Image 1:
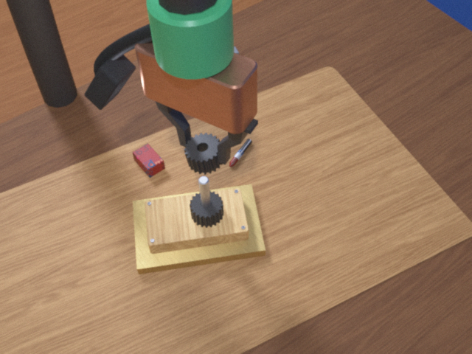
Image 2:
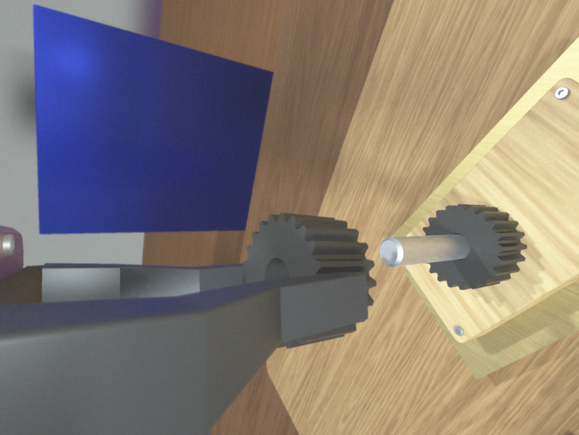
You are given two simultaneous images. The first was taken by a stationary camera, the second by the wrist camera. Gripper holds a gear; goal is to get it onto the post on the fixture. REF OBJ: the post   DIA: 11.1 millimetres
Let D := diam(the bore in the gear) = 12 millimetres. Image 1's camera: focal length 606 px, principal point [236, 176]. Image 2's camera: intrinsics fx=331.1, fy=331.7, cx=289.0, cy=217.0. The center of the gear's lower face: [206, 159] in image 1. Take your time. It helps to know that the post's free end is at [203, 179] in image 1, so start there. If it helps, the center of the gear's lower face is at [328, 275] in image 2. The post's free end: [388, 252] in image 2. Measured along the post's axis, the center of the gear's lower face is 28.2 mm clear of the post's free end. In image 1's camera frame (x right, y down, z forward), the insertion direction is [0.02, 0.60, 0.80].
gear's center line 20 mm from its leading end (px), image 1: [202, 147]
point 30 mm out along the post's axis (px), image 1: [201, 162]
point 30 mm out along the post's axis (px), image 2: [326, 257]
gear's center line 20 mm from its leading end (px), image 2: [279, 278]
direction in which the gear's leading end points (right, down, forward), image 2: [0.79, 0.07, 0.61]
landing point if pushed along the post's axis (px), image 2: [386, 269]
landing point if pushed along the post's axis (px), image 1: [207, 176]
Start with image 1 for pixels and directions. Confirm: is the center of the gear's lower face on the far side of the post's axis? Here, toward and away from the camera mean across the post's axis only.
yes
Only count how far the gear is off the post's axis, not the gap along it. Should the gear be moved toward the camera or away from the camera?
toward the camera
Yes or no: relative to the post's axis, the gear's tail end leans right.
no
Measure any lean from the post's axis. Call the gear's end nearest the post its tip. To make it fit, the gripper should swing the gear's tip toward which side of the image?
Left
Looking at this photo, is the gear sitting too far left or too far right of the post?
It's sitting too far right.
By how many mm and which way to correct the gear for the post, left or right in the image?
4.9 mm left
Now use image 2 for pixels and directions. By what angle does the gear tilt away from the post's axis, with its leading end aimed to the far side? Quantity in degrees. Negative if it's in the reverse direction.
5
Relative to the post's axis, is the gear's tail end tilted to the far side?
no
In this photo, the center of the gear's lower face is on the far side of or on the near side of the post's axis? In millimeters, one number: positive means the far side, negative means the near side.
2.2
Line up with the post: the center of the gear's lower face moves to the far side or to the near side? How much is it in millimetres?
near side, 2.2 mm
